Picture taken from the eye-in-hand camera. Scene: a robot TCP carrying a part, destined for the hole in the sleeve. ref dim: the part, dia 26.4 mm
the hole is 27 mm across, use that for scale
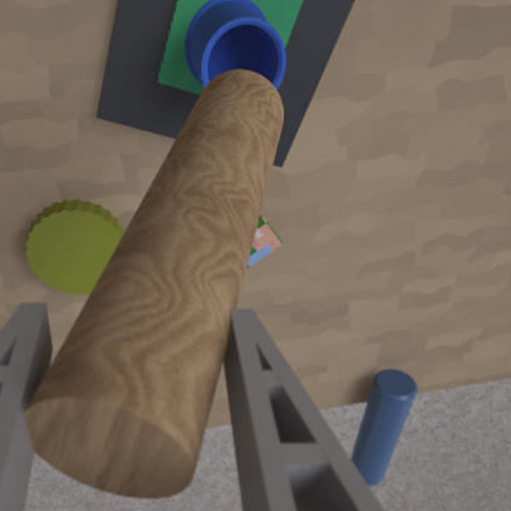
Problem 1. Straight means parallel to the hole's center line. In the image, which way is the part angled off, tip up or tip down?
Tip up

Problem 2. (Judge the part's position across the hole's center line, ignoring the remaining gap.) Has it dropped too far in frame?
Yes

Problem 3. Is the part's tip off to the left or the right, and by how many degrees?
The right, 21°

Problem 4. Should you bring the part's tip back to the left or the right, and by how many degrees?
The left, 21°

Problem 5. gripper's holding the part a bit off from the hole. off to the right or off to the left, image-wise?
to the left

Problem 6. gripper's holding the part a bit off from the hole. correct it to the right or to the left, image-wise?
to the right
